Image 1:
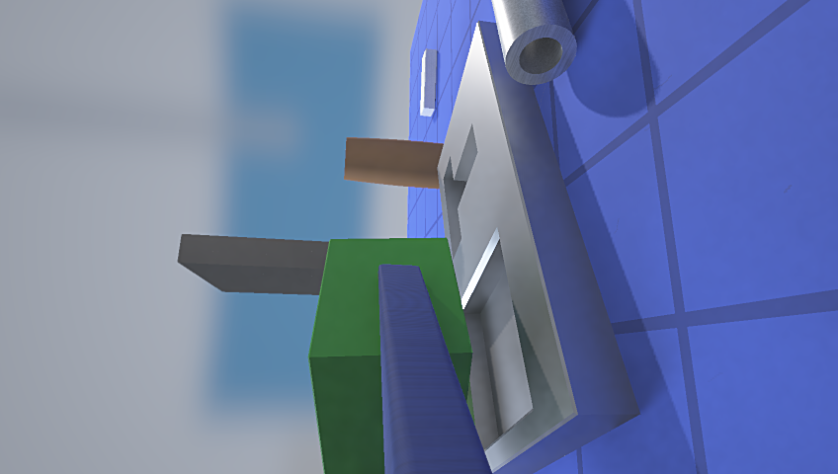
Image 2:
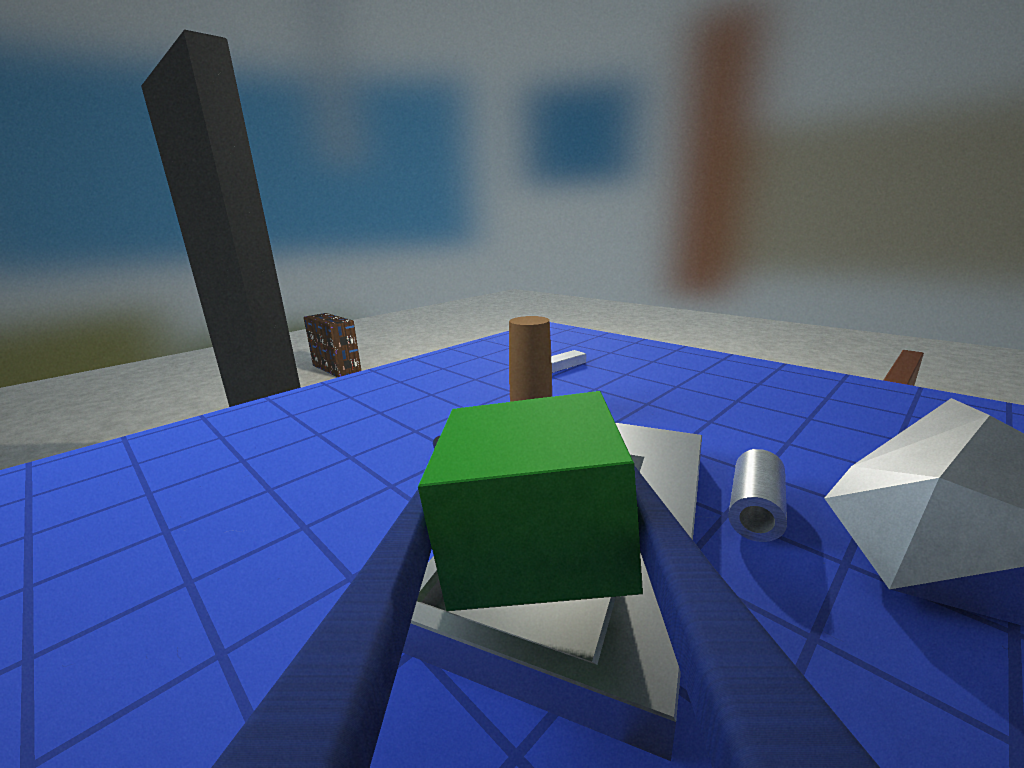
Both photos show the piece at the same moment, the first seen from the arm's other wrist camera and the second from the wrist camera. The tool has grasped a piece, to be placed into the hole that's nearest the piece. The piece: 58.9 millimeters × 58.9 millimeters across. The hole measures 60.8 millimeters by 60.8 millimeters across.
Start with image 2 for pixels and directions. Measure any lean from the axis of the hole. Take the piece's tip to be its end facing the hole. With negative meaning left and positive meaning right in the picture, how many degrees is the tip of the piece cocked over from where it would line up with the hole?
6°
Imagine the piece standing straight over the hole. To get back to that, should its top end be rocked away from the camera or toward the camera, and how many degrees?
Toward the camera, 3 degrees.
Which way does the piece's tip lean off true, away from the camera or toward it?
Toward
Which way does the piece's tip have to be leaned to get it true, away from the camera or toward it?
Away
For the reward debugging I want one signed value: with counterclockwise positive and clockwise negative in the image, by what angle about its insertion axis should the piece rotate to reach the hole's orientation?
-22°
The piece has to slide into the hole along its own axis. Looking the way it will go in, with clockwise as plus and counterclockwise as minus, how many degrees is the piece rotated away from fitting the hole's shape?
-22°
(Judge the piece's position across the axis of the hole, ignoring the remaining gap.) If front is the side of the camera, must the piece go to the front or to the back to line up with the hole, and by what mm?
To the back, 4.9 mm.
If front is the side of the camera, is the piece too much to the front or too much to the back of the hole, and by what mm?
Too much to the front, 4.9 mm.
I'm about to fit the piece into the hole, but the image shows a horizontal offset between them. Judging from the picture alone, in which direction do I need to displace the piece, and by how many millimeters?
Left, 3.0 mm.
